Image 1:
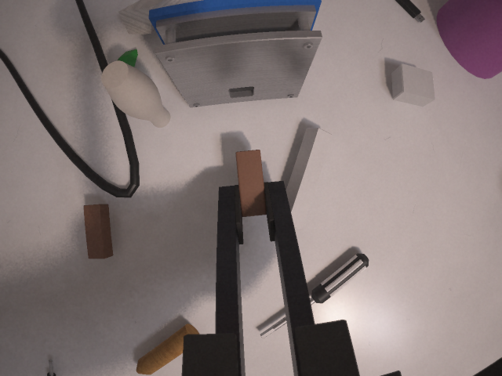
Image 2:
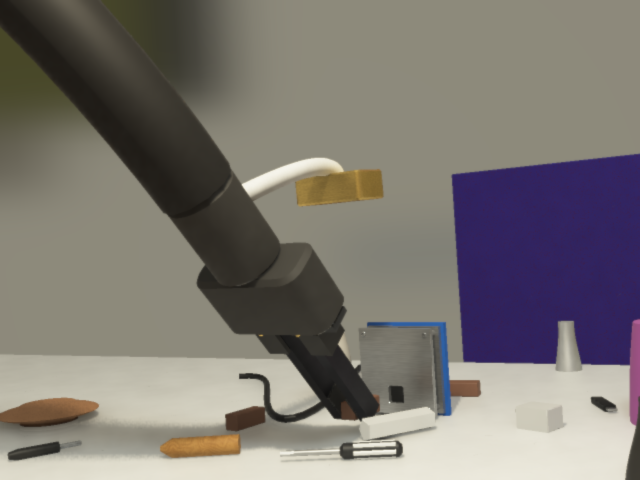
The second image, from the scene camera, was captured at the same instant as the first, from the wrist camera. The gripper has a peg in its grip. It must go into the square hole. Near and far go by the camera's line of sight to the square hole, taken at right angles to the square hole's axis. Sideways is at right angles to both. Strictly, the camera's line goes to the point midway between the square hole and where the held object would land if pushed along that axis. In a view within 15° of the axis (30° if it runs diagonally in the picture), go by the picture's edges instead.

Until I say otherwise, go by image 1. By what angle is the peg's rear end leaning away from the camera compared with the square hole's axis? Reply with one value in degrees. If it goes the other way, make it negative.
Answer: 0

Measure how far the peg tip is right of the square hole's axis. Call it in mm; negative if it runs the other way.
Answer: +0.3

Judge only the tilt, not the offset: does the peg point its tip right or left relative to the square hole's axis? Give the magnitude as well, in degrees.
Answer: 0°
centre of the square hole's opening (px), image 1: (241, 92)
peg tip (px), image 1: (248, 152)
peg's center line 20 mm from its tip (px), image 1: (251, 186)
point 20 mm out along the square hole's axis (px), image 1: (244, 123)
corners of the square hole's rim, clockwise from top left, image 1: (228, 89), (254, 86), (253, 95), (230, 98)
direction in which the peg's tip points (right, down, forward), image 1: [-0.10, -0.99, 0.06]
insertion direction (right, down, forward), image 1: [-0.10, -0.99, 0.06]
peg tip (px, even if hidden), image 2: (372, 402)
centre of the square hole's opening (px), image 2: (396, 394)
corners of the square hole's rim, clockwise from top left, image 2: (388, 385), (403, 386), (404, 403), (389, 402)
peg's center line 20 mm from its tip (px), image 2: (359, 407)
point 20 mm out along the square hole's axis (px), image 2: (383, 398)
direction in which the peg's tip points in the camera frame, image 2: [0.59, -0.03, 0.81]
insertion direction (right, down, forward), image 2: [0.59, -0.03, 0.81]
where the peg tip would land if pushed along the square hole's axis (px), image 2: (396, 394)
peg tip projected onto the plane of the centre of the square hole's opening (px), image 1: (242, 92)
